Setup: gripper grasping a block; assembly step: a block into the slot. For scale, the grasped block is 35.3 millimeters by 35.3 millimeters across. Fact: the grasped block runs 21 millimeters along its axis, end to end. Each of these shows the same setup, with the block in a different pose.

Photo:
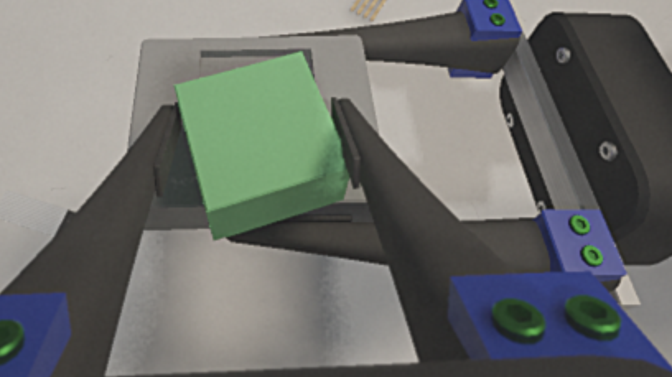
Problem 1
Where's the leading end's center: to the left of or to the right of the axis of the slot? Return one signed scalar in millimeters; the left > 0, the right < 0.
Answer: -0.9
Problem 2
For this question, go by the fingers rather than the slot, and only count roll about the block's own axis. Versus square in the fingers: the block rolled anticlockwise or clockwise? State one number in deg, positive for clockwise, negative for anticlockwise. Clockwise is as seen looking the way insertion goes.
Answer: -15.5
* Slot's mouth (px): [257, 96]

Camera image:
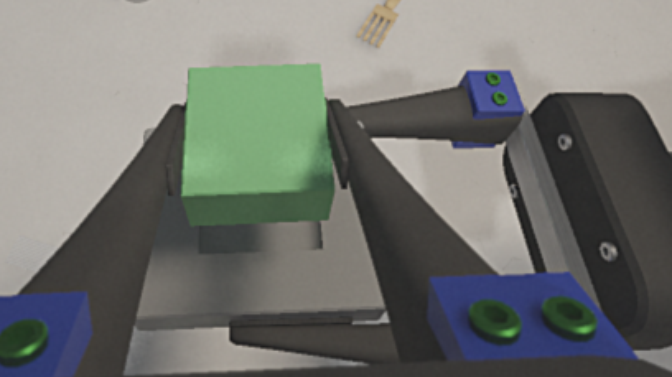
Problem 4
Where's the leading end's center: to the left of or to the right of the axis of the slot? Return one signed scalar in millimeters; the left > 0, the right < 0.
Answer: 0.0
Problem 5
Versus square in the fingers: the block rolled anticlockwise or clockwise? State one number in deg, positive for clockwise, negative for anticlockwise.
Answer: 0.0
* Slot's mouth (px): [258, 191]

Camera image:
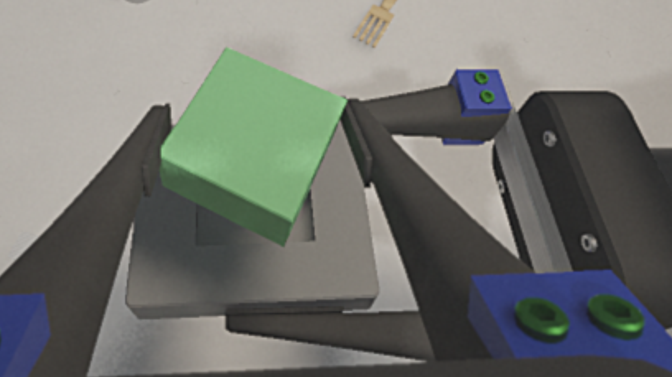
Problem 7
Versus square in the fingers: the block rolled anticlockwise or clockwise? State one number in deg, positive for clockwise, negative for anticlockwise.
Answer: 27.7
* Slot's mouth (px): [253, 186]

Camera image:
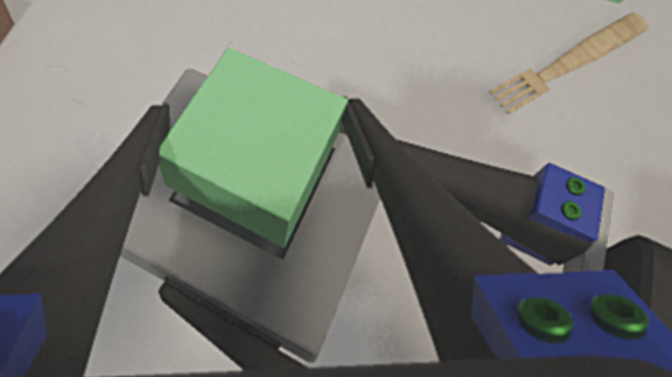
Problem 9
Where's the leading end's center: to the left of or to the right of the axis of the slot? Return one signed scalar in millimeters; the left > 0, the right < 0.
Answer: -0.3
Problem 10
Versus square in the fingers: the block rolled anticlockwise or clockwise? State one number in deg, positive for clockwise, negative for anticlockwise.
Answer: 29.1
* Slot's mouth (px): [254, 173]

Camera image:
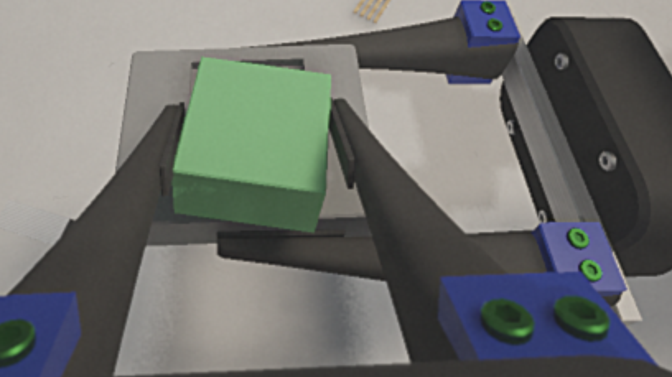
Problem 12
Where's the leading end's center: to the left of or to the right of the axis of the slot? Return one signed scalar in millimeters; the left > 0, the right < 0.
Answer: -0.5
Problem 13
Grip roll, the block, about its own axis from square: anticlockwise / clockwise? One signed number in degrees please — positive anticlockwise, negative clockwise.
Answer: -8.5
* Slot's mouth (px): [248, 108]

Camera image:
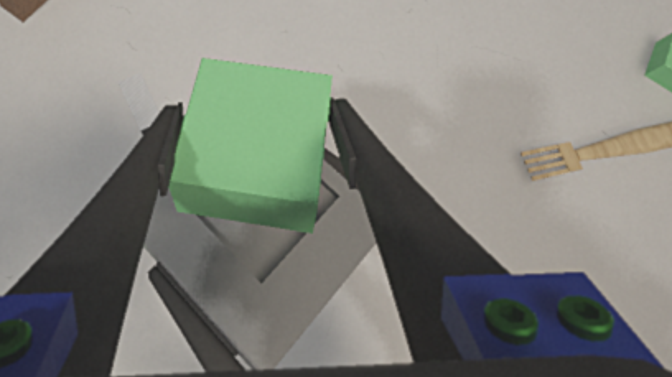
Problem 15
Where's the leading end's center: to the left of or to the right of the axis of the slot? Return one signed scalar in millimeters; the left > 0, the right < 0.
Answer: 3.0
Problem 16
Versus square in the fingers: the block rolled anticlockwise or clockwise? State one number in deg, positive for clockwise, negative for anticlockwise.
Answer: 11.5
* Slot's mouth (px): [259, 196]

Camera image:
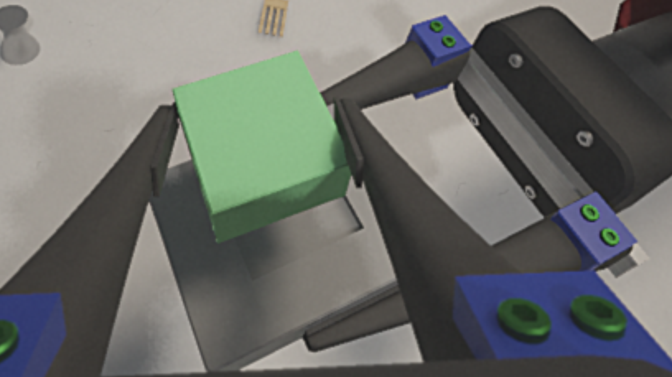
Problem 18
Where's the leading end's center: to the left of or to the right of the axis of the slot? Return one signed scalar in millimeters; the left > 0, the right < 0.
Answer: 7.4
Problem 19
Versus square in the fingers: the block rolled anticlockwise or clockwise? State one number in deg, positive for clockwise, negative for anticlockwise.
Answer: -18.2
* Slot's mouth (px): [283, 198]

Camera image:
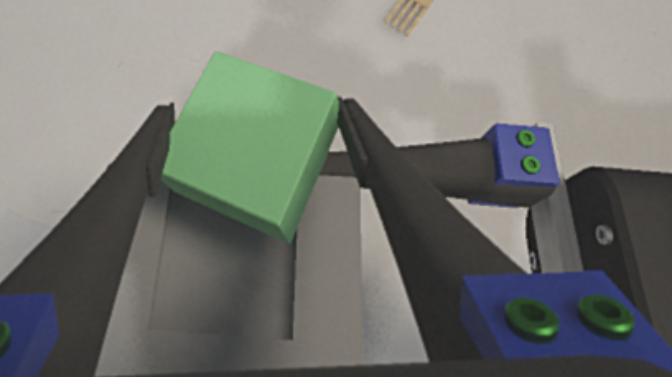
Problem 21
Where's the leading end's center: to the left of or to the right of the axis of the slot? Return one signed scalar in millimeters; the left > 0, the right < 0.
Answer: -7.9
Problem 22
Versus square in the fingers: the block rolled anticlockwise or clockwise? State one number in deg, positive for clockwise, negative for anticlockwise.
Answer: 27.3
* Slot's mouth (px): [227, 257]
